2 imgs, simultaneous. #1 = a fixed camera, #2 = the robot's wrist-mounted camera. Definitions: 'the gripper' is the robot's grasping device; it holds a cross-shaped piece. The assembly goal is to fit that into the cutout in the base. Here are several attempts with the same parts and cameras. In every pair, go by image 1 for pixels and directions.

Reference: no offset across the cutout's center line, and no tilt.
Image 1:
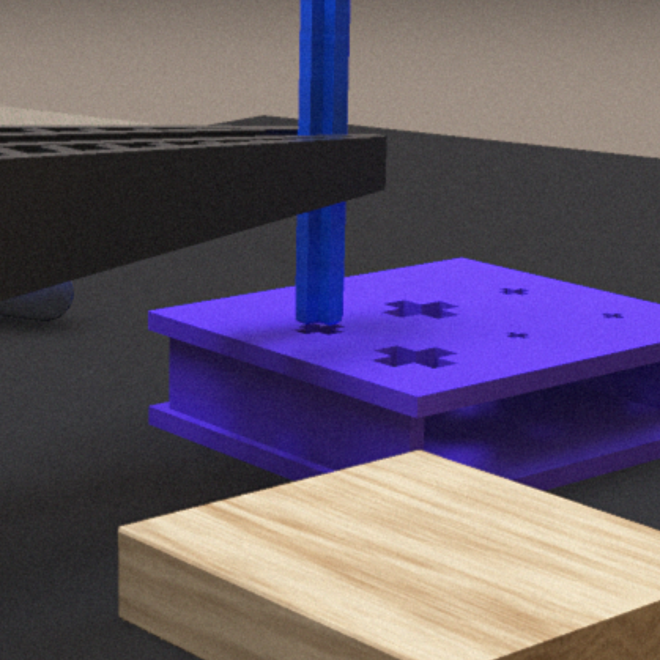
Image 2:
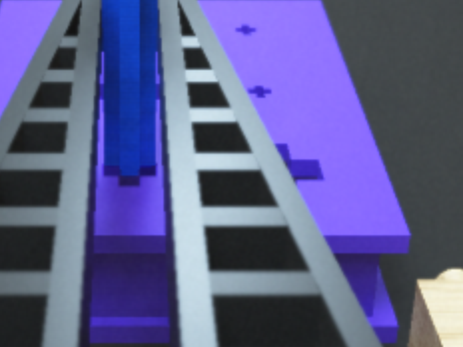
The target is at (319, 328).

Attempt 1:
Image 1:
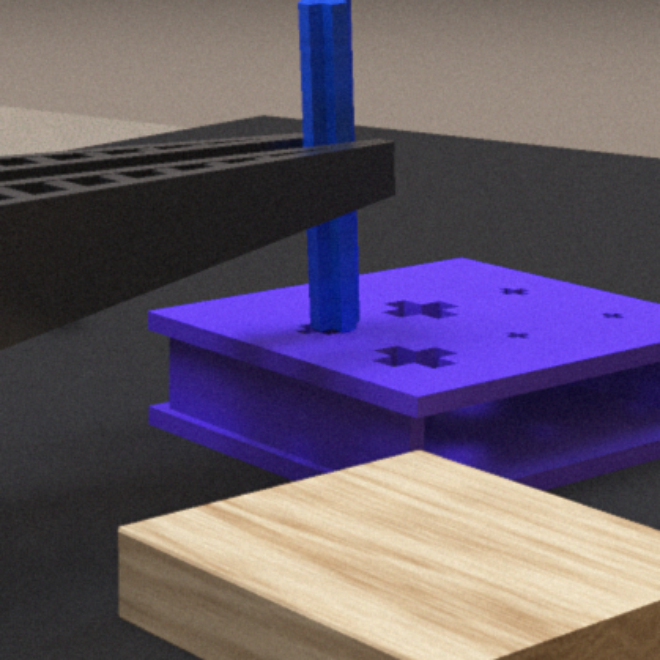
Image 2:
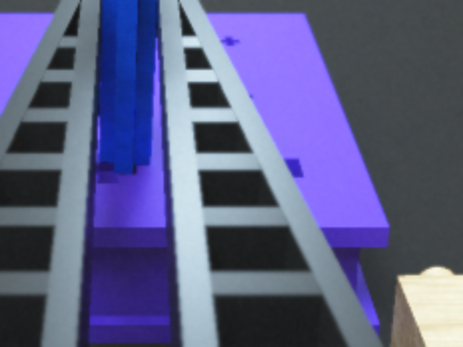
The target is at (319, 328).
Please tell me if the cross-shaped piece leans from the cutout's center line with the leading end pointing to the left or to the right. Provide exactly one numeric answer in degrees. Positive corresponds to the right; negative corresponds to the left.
+3

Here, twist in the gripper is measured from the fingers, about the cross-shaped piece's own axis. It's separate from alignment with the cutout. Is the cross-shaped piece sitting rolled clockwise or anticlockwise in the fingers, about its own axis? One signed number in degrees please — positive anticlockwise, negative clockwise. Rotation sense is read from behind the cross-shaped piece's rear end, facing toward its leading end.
-6

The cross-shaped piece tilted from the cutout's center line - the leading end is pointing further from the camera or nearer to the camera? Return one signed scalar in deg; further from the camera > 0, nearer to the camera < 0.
+5
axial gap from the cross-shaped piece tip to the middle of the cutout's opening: 0.5 mm

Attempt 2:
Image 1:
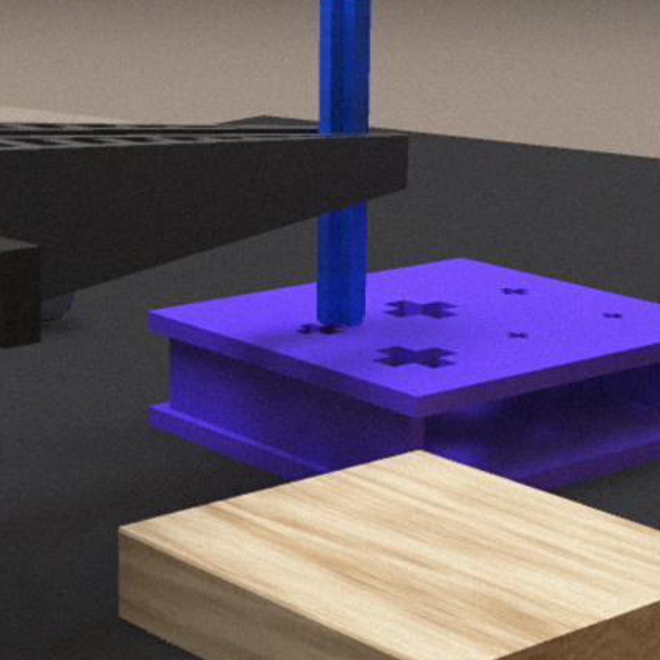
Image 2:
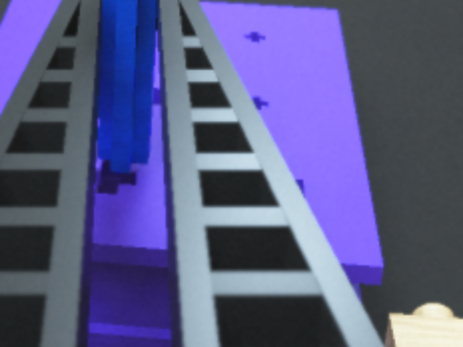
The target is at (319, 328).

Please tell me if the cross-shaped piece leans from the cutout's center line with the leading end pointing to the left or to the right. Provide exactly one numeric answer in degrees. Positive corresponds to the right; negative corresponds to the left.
+1

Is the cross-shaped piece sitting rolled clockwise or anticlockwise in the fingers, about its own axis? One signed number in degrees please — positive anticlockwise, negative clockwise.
-8

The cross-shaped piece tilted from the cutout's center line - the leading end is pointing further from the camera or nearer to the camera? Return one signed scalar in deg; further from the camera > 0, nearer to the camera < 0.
+2
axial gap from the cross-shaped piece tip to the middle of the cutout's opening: 1.2 mm

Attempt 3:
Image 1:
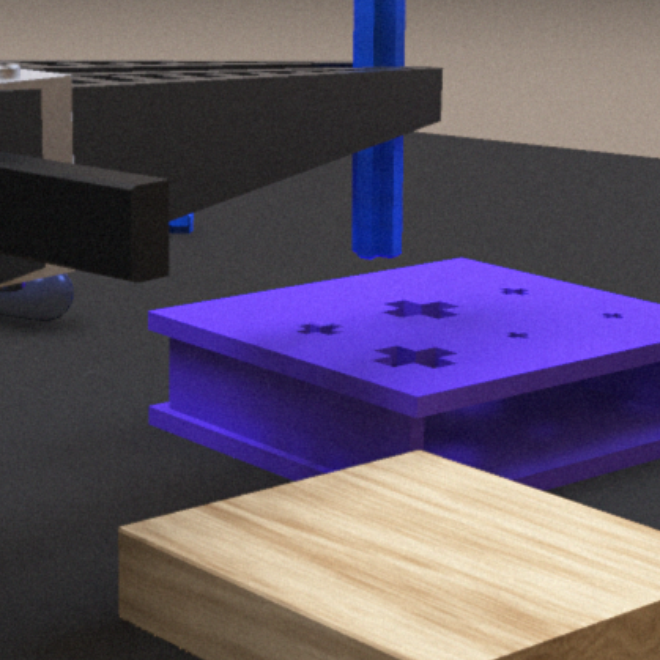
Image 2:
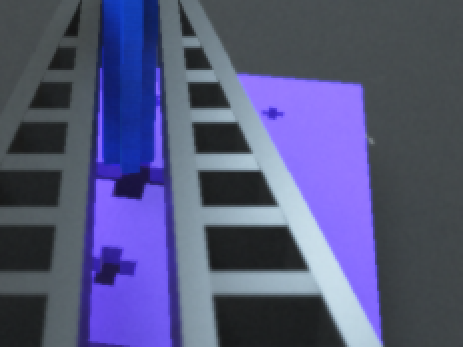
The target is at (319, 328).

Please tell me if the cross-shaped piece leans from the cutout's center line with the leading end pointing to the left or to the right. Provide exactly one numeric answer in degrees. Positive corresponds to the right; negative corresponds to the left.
+1

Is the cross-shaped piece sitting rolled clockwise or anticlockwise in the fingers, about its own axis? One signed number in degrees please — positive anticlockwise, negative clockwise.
+7

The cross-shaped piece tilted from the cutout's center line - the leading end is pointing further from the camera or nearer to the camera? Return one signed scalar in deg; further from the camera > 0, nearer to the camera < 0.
+2
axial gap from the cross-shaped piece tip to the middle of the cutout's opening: 11.6 mm
